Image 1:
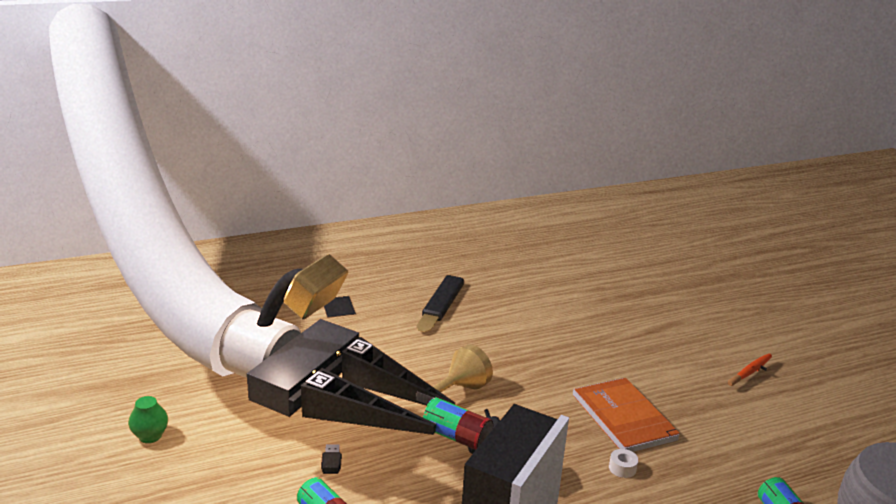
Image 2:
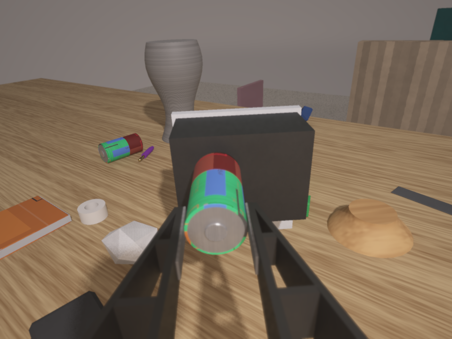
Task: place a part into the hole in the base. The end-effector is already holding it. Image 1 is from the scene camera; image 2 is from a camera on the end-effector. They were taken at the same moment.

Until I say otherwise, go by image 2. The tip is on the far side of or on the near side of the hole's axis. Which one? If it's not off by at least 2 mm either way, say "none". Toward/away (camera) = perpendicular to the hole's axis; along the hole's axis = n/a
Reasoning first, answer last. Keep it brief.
Image 2: tip at (217, 173), hole at (217, 172)
Image 1: tip at (485, 435), hole at (497, 445)
Let g be the gap along the axis, d the offset away from image 2's camera, and s the offset to the right in image 2
s ≈ -0.2 mm
In image 2 it looks 0.4 mm out along the axis: 0.46 g + 0.89 d = 0.4
In image 1 it looks 10.8 mm out along the axis: 0.96 g - 0.2 d + 0.22 s = 10.8
Solving: g = 10.3 mm, d = -4.9 mm
=> near side

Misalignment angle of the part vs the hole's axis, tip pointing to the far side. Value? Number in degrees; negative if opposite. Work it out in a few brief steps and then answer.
If it were straight, the part would be seen about 28° from end-on
It's seen about 28° from end-on
Its rear end leans 28 - 28 = 0°
=> 0
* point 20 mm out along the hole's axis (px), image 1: (474, 436)
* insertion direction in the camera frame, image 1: [0.88, 0.26, -0.41]
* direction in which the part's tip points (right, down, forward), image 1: [0.86, 0.27, -0.44]
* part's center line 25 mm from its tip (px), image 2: (216, 197)
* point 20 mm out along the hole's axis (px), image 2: (218, 190)
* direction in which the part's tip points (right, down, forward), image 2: [-0.02, -0.45, 0.89]
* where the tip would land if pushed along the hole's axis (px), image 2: (216, 165)
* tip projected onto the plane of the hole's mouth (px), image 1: (497, 440)

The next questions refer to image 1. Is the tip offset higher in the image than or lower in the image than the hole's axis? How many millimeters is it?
higher, 3.8 mm

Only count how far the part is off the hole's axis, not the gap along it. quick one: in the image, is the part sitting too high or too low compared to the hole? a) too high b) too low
a

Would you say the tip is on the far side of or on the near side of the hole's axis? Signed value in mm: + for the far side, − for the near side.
-3.2

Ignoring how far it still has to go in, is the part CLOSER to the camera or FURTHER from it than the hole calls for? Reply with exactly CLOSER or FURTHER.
CLOSER
